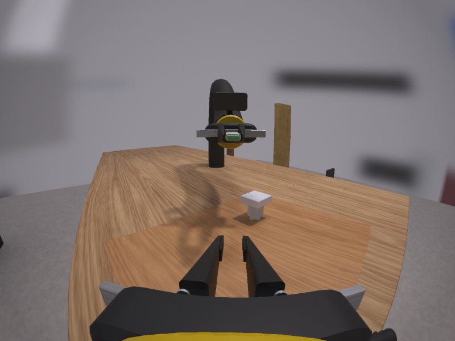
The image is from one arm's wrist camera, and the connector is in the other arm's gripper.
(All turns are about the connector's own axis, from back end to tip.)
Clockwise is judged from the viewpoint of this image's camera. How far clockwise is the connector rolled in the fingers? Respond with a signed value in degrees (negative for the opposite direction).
1
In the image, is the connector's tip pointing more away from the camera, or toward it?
toward
